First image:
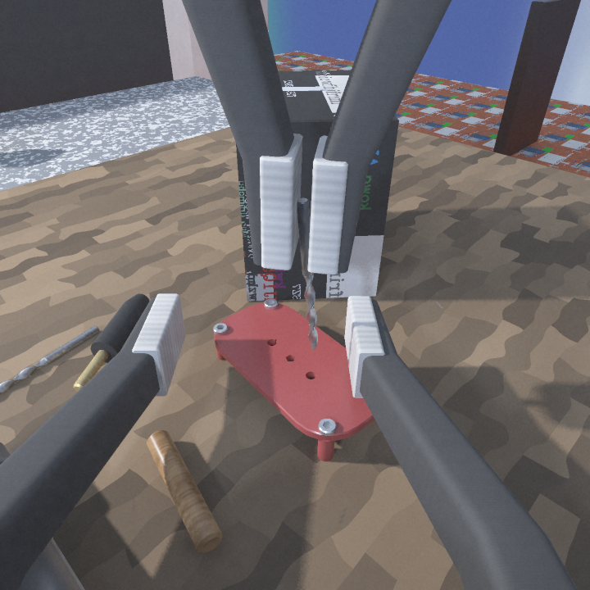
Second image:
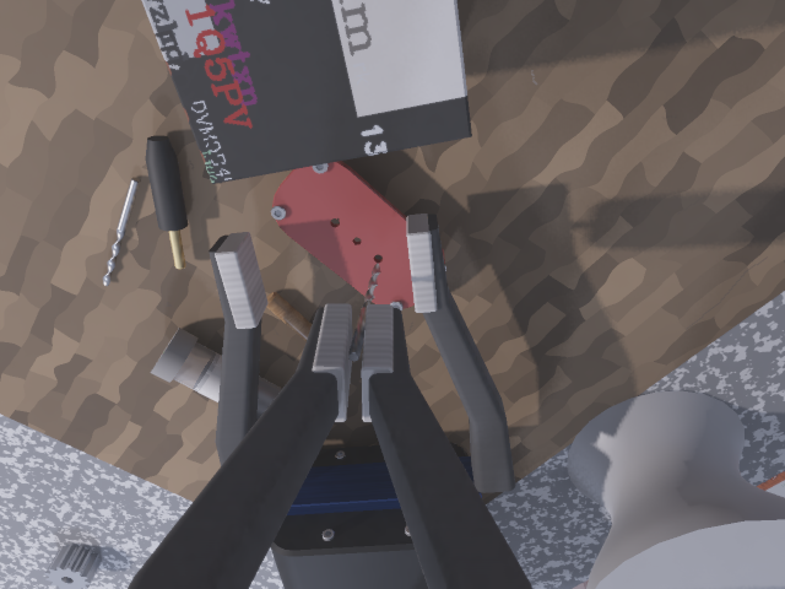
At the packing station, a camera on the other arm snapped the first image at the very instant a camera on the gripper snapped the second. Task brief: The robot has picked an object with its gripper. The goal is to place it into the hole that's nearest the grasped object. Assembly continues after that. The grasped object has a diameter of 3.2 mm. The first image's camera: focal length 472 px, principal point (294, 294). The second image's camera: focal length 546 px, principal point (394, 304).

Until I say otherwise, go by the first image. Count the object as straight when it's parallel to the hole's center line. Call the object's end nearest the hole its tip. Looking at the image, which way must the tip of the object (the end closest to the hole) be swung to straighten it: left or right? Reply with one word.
left
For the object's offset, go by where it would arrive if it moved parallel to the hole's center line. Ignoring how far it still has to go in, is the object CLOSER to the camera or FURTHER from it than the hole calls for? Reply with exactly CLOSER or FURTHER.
FURTHER
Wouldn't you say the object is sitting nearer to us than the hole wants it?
No
